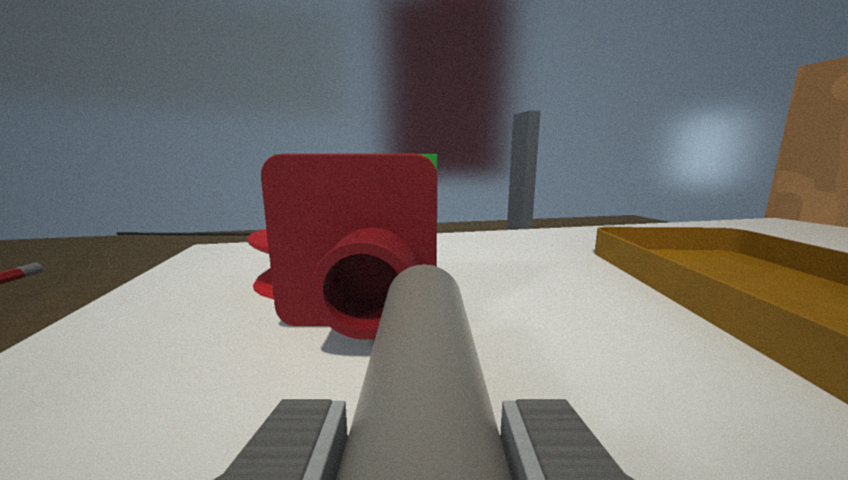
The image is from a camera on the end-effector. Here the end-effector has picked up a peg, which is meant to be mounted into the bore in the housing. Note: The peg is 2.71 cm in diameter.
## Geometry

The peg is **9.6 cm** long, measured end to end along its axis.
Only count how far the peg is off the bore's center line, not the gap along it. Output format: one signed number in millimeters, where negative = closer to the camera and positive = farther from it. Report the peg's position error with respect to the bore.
-7.1
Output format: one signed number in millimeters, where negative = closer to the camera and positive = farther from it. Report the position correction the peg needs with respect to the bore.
7.1
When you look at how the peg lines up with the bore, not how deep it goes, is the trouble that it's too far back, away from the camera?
No
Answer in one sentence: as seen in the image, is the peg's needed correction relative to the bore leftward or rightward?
Its needed correction is leftward.
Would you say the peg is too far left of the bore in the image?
No
